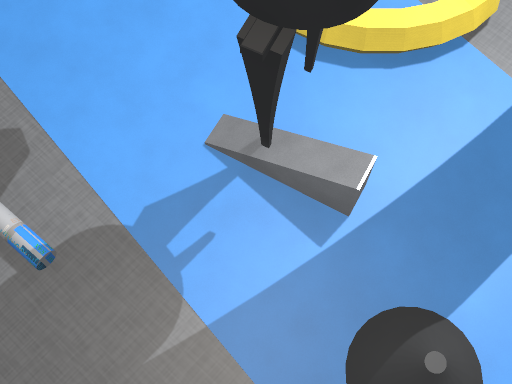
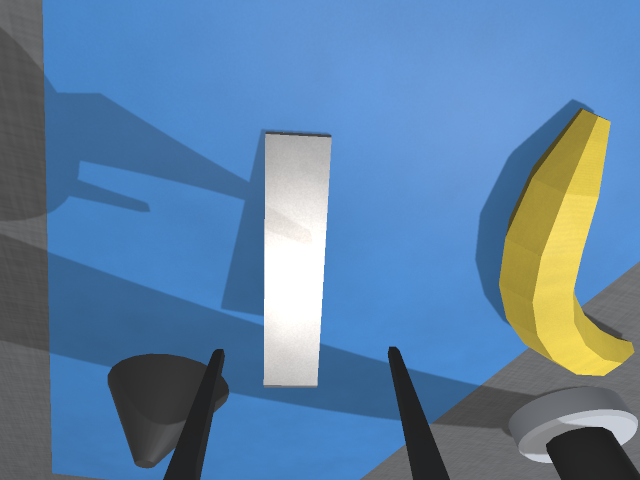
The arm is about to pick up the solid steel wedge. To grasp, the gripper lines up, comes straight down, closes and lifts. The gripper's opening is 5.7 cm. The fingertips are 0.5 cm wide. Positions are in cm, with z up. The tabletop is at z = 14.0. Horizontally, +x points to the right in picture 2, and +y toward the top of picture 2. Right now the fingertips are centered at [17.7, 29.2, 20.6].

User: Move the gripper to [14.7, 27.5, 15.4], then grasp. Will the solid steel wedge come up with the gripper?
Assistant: No.

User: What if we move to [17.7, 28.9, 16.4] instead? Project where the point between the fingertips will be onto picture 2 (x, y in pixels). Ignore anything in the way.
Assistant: [307, 274]

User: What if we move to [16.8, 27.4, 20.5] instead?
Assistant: [285, 378]

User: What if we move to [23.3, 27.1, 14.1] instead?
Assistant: [413, 267]

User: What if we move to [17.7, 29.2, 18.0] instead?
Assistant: [306, 295]

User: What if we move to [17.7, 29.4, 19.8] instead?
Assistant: [306, 327]

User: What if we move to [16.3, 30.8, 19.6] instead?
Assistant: [265, 297]

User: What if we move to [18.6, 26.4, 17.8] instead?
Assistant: [328, 334]
